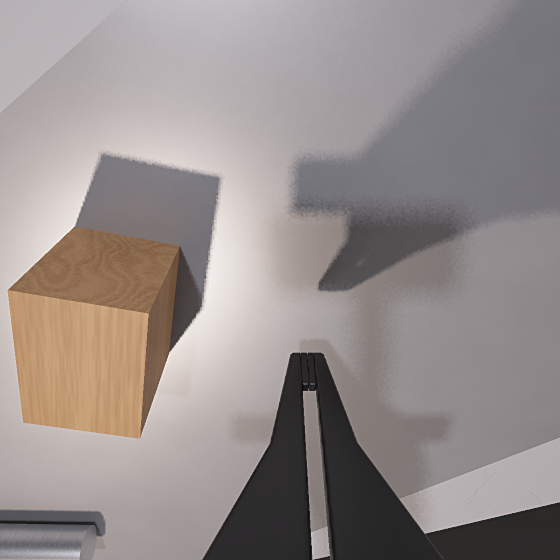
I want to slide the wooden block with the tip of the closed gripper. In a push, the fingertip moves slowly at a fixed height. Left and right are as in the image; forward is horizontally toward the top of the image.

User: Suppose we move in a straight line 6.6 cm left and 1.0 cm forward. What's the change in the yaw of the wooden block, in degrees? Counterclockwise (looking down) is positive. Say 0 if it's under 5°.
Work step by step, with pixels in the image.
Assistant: The push goes from [306, 355] to [130, 334].
In the image, it goes mostly left.
The center of mass is at [106, 329]. Projected to the push's height, it's at [103, 333].
The push's line passes through the center of mass.
Pushing left, through the center of mass, slides it with almost no turn.
Answer: 0

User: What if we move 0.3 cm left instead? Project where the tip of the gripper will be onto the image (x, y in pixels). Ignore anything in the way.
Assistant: [299, 355]

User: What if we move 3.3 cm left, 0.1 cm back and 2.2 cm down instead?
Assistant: [226, 325]

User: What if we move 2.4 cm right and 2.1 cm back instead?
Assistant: [364, 396]

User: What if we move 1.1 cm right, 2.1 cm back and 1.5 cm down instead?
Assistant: [328, 370]

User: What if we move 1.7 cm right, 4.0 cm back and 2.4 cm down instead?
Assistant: [337, 388]

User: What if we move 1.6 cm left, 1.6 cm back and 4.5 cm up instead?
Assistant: [262, 486]
